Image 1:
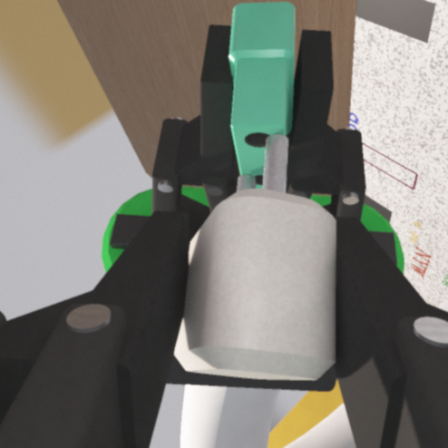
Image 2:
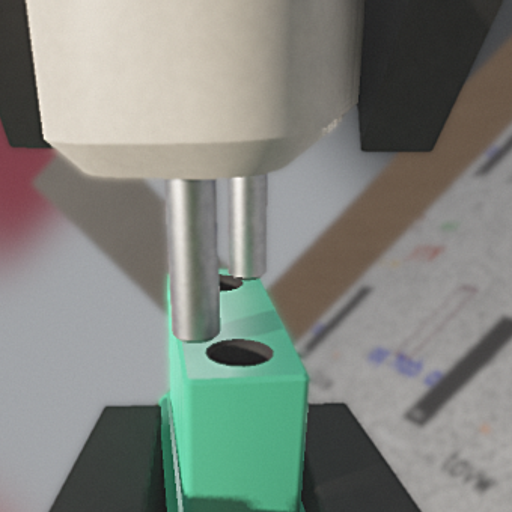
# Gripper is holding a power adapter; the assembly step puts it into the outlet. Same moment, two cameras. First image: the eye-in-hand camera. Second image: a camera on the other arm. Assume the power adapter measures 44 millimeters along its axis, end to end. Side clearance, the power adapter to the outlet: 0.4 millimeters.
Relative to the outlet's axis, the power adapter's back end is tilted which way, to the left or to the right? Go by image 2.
Left
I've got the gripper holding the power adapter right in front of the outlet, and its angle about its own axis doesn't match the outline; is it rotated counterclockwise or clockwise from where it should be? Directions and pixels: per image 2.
It's rotated 23° clockwise from where it should be.
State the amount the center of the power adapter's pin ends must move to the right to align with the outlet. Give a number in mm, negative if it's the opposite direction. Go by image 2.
0.2
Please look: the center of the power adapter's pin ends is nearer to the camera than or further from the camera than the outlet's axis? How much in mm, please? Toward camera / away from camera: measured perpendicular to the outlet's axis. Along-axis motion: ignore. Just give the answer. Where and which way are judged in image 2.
Further, 2.0 mm
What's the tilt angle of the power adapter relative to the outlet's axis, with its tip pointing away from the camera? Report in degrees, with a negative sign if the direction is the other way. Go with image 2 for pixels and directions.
-1
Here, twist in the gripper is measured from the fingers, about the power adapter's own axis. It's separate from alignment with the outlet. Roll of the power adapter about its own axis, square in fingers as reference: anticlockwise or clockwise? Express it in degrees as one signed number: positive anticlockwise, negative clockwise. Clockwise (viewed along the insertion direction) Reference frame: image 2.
-17
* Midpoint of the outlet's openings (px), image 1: x=261, y=162
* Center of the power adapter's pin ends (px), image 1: x=261, y=159
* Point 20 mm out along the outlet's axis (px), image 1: x=257, y=248
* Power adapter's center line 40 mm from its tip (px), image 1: x=245, y=351
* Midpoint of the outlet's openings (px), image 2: x=226, y=313
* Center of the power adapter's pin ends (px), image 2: x=225, y=303
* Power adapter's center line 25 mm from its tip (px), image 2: x=219, y=26
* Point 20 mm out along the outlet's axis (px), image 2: x=229, y=96
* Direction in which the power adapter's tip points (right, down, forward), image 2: [0.05, 0.89, 0.45]
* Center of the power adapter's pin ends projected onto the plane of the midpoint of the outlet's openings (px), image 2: x=224, y=306
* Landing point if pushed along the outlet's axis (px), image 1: x=261, y=157
